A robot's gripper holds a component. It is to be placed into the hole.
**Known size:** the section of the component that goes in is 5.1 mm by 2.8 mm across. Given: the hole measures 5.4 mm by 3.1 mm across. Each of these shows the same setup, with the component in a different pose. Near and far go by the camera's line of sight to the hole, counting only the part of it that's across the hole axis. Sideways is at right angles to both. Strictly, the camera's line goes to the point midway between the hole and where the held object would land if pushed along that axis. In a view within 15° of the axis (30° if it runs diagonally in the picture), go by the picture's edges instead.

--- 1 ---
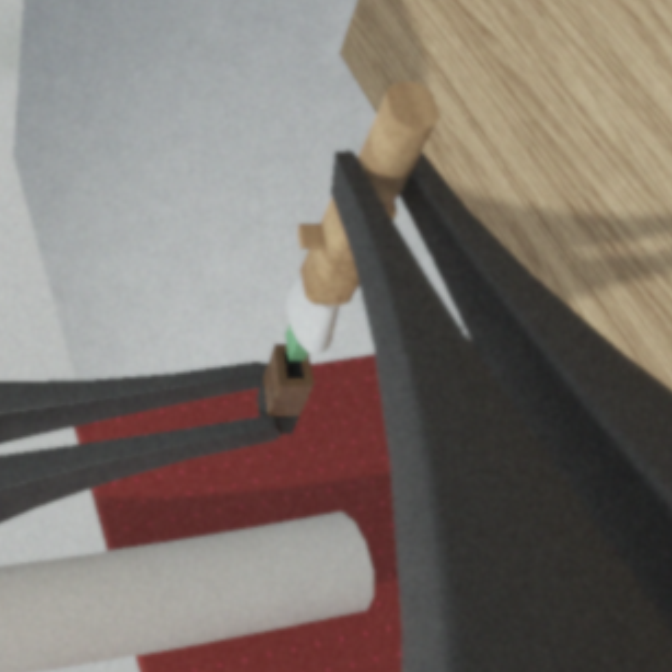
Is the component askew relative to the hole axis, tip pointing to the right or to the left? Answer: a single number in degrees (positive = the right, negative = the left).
-3
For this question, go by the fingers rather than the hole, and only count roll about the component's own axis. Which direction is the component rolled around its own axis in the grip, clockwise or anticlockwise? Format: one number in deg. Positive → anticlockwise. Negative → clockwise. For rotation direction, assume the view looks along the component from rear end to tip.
2
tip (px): [294, 347]
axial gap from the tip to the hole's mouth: 3.4 mm

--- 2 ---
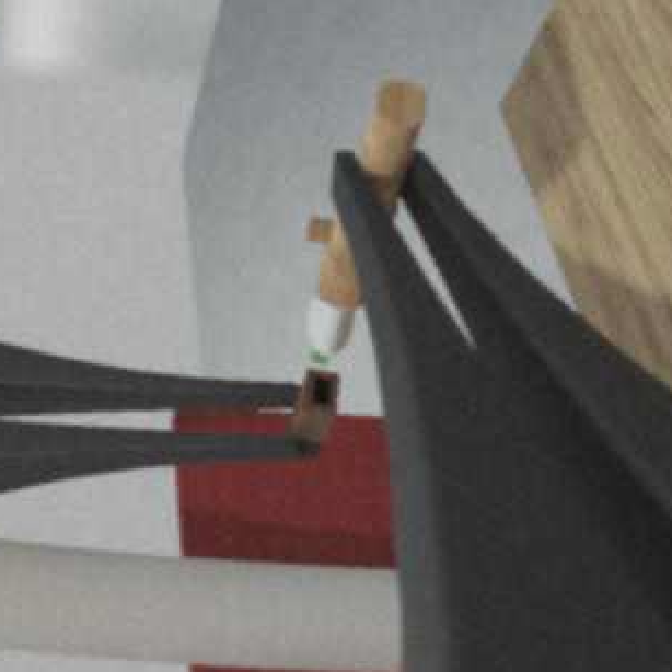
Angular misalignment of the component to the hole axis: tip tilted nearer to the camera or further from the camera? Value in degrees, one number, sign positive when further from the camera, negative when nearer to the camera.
0
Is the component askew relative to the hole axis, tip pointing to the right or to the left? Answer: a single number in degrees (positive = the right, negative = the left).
1
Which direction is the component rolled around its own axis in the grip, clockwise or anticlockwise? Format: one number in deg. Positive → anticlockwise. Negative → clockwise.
-15
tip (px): [320, 351]
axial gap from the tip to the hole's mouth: 11.1 mm

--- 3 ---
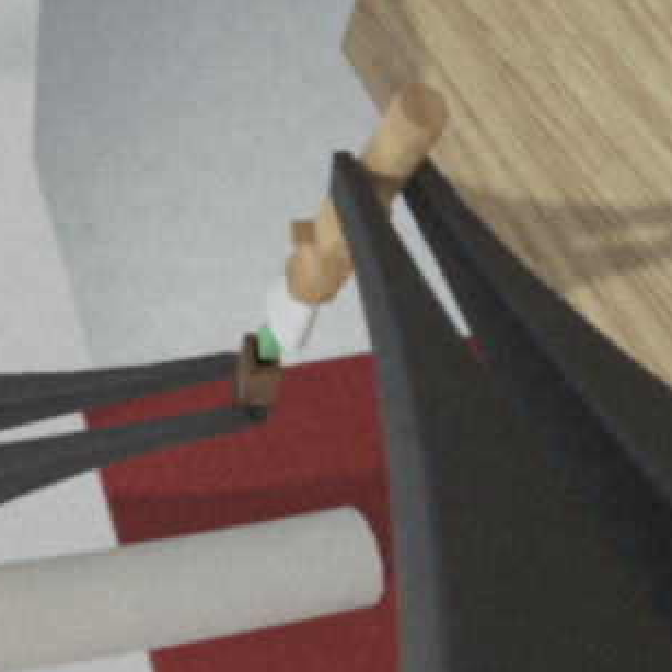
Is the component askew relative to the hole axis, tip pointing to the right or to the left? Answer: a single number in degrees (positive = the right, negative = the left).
-9
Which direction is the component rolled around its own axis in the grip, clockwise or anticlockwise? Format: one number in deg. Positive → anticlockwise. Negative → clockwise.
0
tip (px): [266, 345]
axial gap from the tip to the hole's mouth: 5.4 mm

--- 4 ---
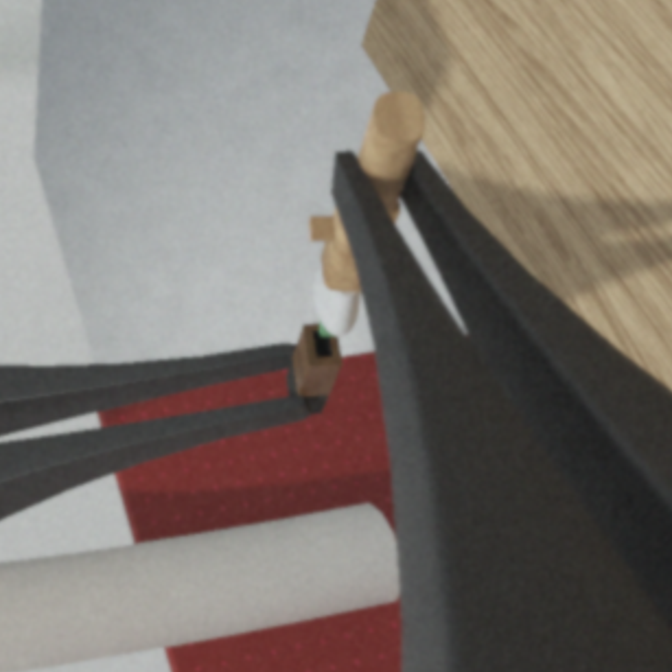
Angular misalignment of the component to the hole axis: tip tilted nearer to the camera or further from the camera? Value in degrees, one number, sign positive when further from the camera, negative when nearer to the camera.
6
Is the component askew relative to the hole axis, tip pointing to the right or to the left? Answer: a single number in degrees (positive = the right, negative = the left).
0
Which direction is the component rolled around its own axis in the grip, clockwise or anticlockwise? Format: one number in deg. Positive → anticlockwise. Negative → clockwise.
-3
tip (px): [327, 323]
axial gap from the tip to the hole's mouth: 4.4 mm

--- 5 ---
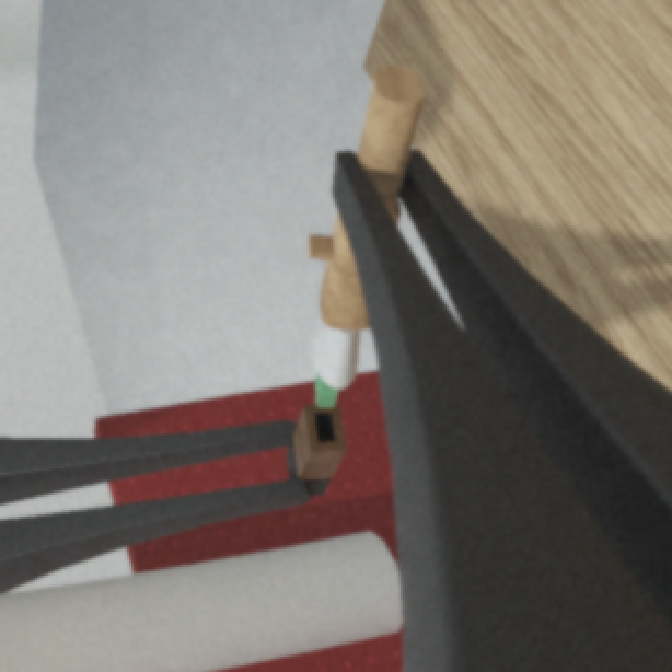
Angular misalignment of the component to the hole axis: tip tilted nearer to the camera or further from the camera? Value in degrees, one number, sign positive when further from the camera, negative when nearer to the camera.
-10
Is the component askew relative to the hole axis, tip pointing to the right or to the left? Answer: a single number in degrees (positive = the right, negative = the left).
5
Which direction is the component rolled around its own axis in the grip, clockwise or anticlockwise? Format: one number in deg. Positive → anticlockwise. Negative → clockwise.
-6
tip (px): [324, 395]
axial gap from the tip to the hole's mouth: 2.4 mm

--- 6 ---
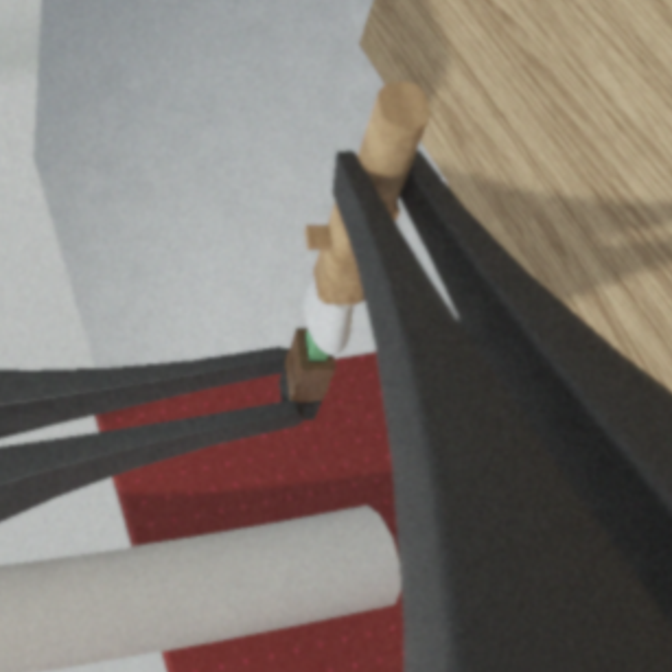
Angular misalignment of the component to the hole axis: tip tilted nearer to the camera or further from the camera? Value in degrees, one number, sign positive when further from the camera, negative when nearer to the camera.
0
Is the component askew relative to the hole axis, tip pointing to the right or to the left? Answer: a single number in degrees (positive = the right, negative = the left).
0
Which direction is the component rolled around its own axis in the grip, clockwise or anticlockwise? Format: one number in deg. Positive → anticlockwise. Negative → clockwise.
0
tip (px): [315, 348]
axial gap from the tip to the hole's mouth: 0.1 mm

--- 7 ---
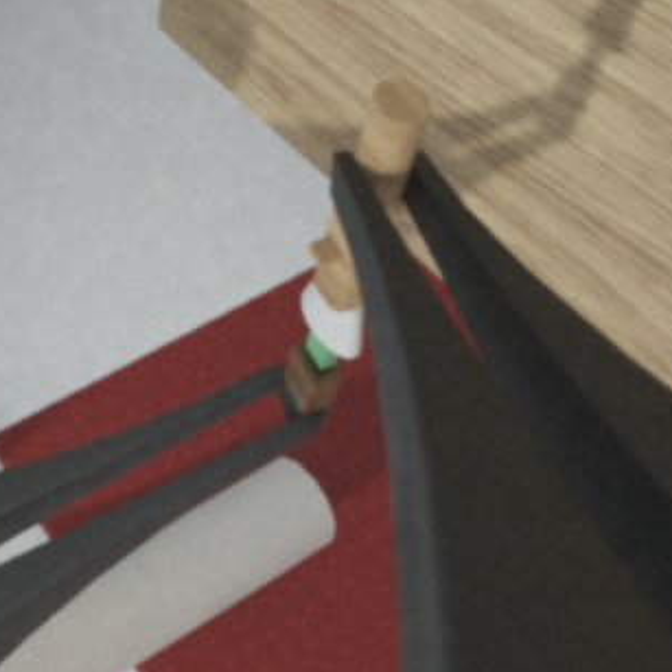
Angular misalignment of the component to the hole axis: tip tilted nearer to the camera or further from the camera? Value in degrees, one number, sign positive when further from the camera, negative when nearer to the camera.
-1
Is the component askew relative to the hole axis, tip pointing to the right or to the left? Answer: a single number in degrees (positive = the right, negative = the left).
1
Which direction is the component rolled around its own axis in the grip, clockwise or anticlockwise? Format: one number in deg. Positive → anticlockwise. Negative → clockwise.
22
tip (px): [320, 355]
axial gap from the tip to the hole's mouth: 1.2 mm

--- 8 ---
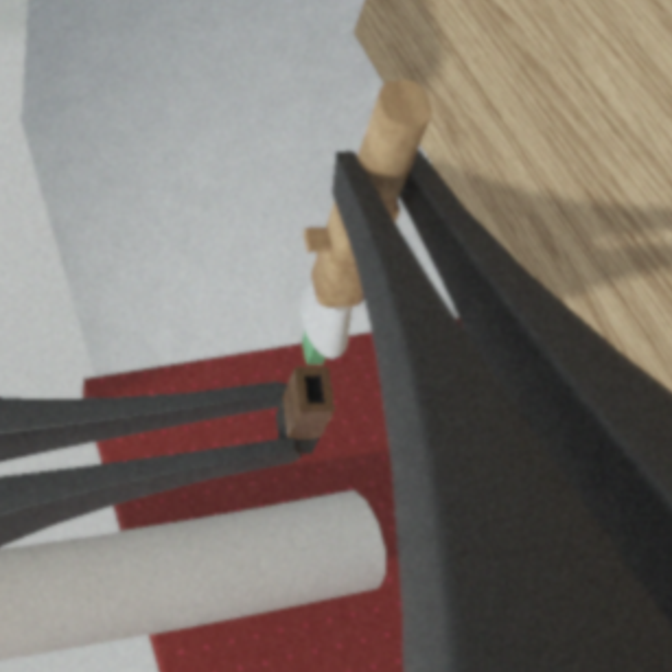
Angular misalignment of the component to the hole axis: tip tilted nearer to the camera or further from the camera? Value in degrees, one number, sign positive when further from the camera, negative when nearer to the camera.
-3
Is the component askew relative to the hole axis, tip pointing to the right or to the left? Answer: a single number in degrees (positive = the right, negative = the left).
1
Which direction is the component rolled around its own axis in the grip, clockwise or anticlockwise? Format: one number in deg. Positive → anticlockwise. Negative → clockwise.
3
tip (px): [312, 352]
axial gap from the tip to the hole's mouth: 2.7 mm
